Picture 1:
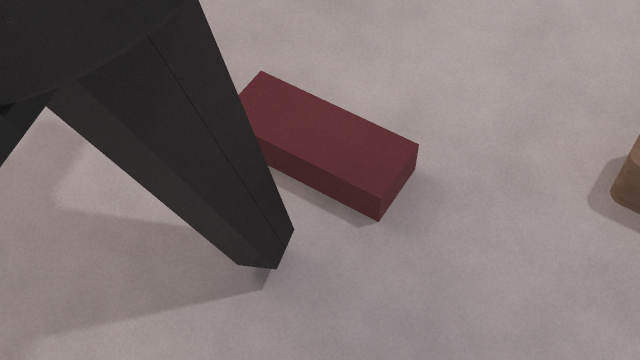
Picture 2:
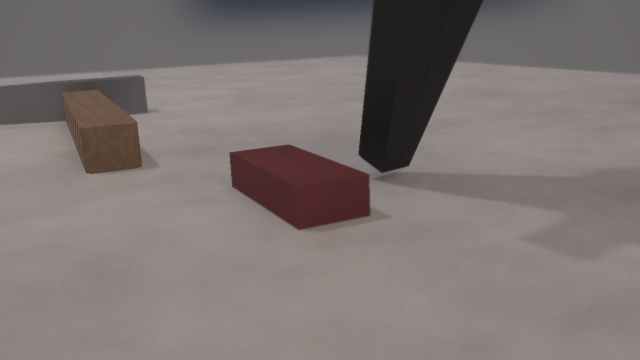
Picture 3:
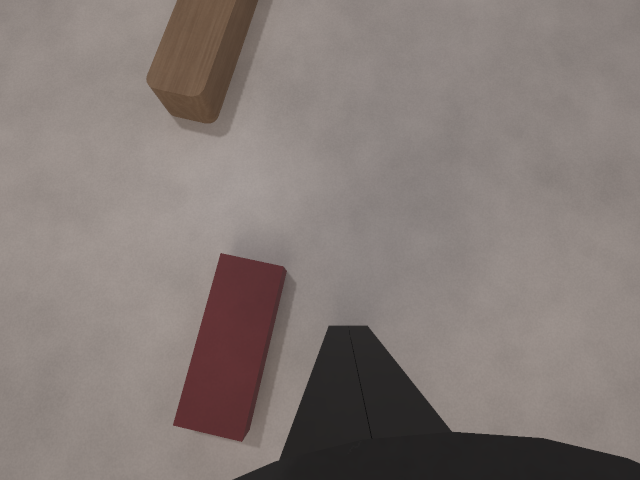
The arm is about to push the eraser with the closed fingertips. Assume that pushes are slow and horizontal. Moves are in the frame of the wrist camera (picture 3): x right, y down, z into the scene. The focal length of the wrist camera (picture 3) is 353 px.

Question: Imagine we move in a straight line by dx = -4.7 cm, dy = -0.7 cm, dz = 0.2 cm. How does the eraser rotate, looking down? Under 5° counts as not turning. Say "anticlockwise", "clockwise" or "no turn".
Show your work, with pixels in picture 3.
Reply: The push goes from (347, 341) to (223, 322).
In picture 3, it goes mostly left.
The center of mass is at (235, 341).
The push's line passes above the center of mass.
Pushing left, above the center of mass, turns it counterclockwise.
Answer: anticlockwise

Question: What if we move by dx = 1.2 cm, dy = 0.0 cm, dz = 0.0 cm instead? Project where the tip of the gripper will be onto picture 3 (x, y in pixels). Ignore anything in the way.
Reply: (379, 341)

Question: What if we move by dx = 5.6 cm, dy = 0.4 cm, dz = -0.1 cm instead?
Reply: (497, 353)
